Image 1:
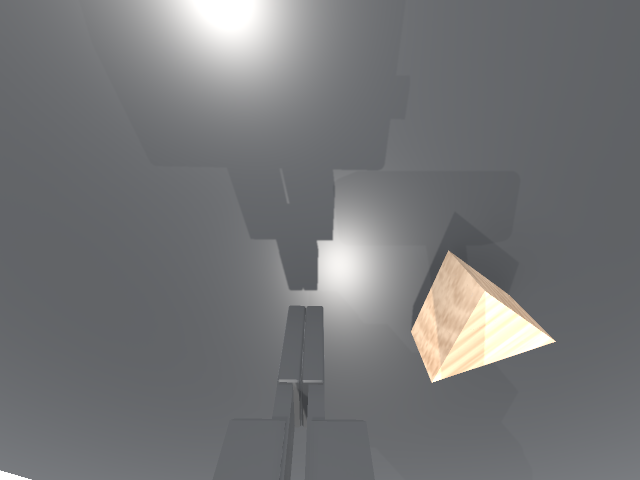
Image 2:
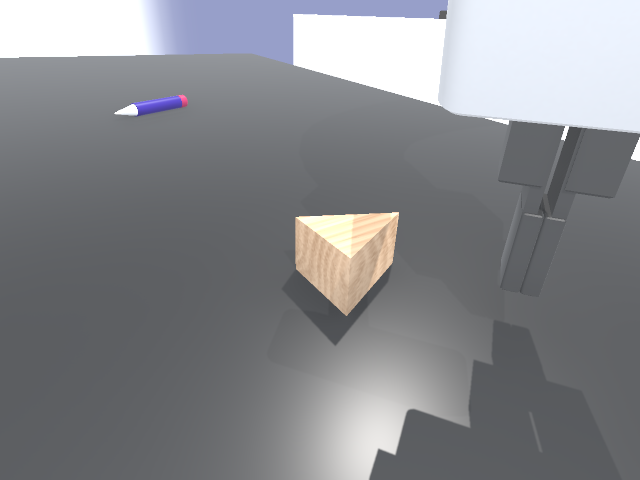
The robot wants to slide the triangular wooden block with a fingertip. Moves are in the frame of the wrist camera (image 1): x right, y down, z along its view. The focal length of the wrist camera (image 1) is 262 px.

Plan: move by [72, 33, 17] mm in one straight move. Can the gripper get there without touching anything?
No

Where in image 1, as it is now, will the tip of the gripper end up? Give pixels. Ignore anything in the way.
[451, 381]

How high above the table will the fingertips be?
23 mm

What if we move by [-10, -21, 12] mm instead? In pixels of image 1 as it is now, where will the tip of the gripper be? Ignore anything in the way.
[286, 276]

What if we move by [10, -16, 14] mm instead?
[328, 285]

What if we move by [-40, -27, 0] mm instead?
[215, 264]

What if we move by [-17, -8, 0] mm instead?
[267, 307]

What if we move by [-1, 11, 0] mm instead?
[303, 353]
